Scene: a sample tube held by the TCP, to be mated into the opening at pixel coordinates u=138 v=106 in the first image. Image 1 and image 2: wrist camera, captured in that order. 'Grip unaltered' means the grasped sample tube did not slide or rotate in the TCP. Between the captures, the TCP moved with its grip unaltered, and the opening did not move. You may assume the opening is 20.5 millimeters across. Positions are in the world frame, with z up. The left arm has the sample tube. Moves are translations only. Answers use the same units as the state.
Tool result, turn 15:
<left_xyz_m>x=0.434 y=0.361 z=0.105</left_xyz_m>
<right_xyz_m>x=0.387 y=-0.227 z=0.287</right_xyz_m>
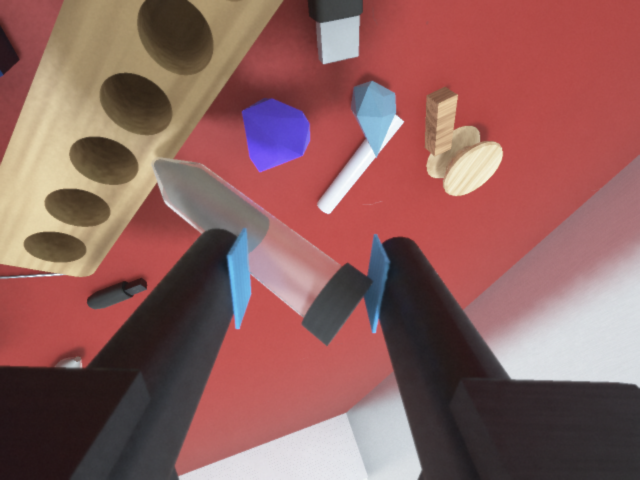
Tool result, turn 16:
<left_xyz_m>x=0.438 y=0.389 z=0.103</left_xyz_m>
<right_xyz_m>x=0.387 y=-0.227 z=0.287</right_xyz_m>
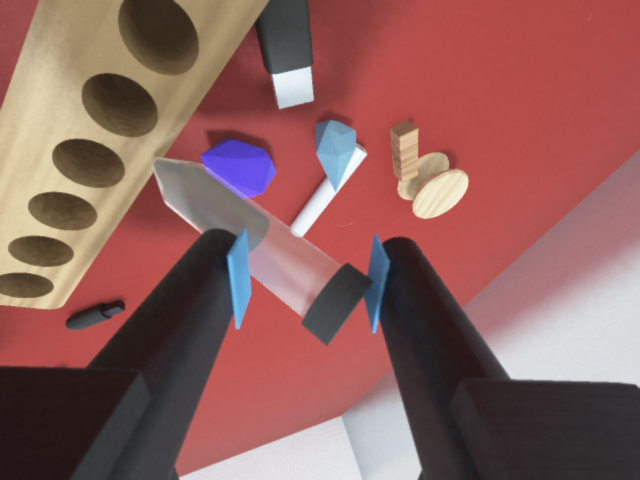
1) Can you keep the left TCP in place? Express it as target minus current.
x=0.000 y=0.000 z=0.000
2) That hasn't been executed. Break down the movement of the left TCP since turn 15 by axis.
x=0.004 y=0.028 z=-0.002
